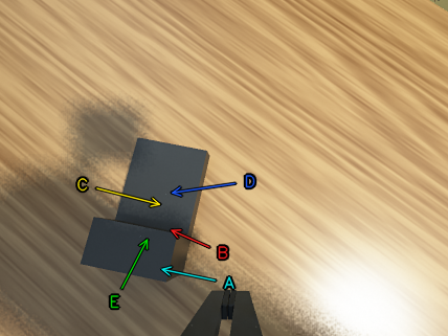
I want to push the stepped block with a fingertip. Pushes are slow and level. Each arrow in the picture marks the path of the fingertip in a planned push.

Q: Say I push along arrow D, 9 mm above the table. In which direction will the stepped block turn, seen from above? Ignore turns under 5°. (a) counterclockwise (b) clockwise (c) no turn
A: a
